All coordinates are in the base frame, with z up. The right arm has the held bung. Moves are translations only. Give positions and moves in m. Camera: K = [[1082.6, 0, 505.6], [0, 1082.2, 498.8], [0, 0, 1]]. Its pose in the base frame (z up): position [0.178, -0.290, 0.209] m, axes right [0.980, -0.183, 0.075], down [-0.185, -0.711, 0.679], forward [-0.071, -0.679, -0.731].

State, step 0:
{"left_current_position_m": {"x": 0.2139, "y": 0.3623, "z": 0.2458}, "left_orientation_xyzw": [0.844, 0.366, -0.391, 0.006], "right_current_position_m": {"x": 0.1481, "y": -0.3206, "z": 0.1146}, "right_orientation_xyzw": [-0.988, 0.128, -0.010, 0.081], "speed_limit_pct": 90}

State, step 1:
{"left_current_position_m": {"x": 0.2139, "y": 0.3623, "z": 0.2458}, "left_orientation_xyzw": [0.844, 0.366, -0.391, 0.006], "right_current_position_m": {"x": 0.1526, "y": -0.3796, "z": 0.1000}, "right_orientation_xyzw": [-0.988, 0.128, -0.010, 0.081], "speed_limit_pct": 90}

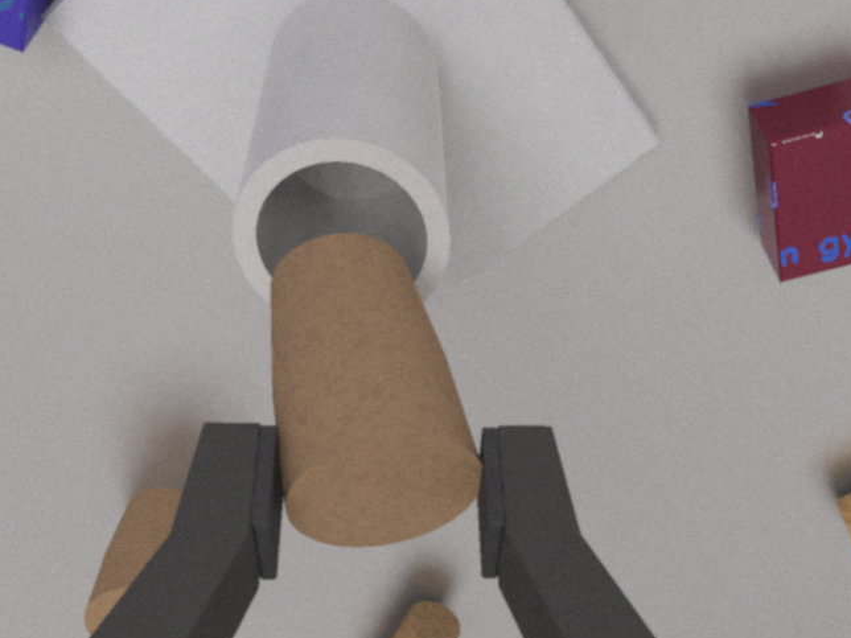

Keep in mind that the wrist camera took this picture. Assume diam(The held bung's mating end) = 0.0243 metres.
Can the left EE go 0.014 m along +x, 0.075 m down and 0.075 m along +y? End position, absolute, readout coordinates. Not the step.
{"x": 0.2279, "y": 0.4373, "z": 0.1708}

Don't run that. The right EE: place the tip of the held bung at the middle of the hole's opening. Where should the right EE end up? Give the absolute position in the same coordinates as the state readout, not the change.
{"x": 0.1540, "y": -0.3754, "z": 0.0955}
